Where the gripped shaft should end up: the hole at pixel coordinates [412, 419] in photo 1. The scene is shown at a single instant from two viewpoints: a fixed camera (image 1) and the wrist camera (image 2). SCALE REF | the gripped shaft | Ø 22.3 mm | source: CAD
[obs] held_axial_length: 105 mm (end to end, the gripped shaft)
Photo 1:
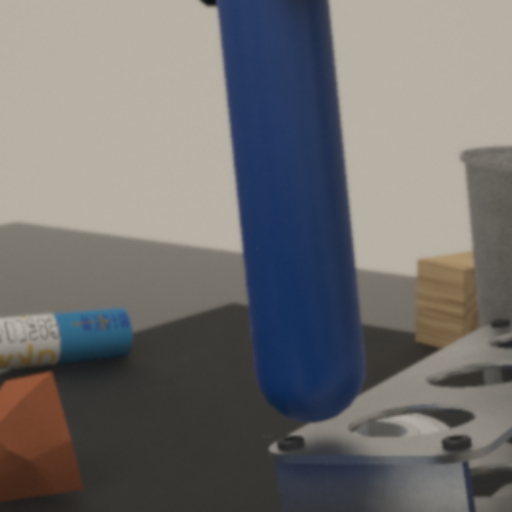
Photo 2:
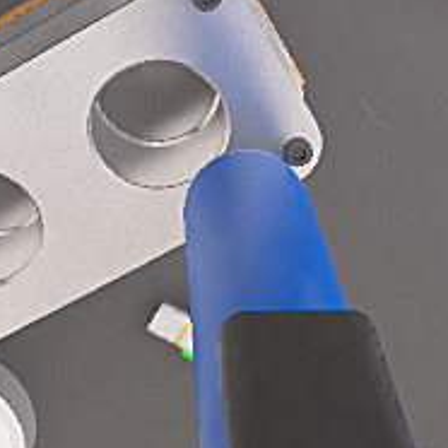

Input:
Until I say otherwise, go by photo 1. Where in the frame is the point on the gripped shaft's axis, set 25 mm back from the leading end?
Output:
(303, 296)

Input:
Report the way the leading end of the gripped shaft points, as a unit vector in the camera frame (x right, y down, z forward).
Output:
[0.10, 0.99, 0.05]

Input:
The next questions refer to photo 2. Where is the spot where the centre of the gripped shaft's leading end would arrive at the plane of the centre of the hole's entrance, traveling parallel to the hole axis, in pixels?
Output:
(241, 186)

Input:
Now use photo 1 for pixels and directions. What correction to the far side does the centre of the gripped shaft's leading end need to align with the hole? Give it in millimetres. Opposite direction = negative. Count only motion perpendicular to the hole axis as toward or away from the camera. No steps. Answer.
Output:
-1.7

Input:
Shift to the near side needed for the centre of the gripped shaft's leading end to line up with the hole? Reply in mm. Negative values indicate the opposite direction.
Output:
1.7

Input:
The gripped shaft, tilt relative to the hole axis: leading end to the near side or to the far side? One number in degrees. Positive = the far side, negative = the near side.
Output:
2.3

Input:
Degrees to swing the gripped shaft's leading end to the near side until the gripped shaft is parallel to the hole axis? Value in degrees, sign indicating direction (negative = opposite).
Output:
2.3

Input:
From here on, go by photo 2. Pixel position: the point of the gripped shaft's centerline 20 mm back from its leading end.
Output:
(250, 232)

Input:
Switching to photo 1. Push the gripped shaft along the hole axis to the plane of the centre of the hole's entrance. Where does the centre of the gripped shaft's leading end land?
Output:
(317, 430)

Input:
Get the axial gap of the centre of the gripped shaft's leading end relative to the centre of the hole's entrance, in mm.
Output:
2.1

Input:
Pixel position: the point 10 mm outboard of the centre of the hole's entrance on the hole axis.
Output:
(405, 370)

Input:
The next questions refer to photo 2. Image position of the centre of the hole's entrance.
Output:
(158, 128)

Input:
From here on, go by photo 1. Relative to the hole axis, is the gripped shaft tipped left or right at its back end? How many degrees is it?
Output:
2.3 degrees right

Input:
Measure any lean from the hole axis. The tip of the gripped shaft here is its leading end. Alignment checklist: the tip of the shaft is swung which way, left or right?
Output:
left

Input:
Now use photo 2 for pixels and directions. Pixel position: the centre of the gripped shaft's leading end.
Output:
(242, 190)

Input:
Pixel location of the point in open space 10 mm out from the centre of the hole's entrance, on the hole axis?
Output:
(159, 148)

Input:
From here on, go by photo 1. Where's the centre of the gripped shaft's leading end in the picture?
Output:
(315, 419)

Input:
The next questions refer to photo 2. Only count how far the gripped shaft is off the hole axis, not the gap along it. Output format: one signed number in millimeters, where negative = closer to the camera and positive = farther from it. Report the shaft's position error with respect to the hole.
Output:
13.7
